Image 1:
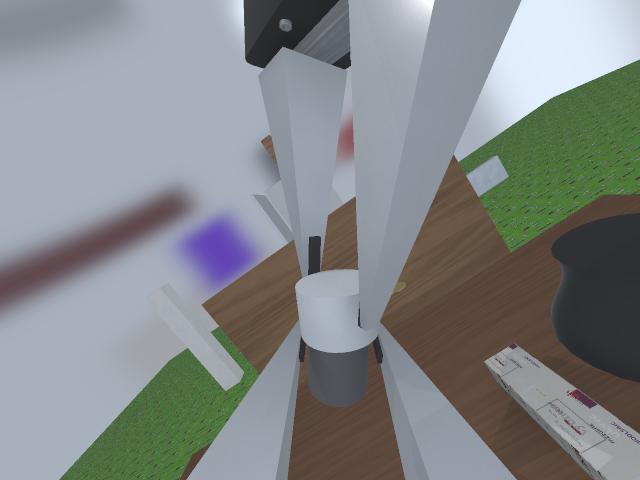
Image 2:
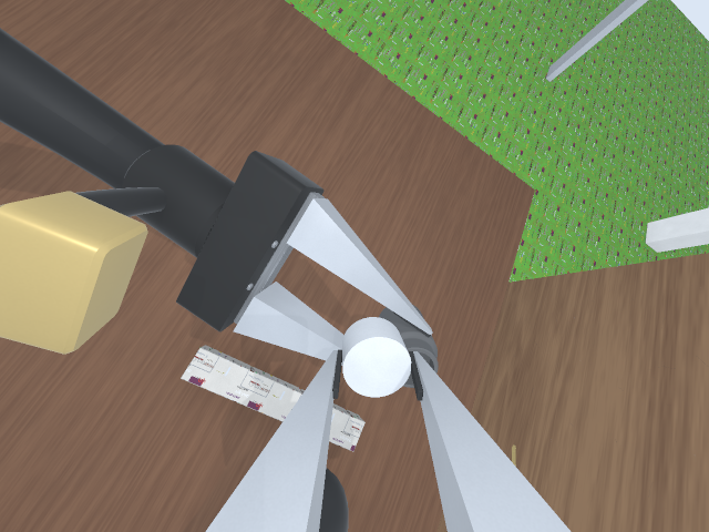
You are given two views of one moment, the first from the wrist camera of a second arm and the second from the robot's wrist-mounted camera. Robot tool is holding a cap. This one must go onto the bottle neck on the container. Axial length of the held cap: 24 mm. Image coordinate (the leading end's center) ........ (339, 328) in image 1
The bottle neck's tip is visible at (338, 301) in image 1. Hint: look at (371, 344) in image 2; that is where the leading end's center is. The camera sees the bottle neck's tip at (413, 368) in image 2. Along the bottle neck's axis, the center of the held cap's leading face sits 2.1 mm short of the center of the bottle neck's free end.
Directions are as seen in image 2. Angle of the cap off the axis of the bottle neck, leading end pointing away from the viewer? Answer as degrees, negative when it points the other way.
3

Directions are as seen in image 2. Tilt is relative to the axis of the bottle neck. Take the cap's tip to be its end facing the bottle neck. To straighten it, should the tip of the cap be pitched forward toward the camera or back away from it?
The tip should be pitched forward toward the camera.

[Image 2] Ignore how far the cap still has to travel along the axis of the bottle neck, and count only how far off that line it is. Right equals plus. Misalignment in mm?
-23 mm

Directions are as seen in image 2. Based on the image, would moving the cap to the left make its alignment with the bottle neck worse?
Yes

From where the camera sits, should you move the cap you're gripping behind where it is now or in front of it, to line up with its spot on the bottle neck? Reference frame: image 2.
Behind

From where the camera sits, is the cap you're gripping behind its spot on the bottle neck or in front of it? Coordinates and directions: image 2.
In front

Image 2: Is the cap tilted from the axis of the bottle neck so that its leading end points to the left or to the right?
Left

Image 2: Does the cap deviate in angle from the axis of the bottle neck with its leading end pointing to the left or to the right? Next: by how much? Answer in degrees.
5° left
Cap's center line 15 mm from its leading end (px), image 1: (336, 299)
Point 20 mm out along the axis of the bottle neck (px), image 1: (338, 270)
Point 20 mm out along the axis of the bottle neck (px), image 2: (420, 392)
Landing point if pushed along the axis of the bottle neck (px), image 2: (371, 342)
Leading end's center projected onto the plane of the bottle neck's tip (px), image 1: (339, 332)

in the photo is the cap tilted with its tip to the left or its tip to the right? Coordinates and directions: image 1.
right

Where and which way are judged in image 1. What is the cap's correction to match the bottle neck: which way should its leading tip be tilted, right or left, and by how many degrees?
Left, 6 degrees
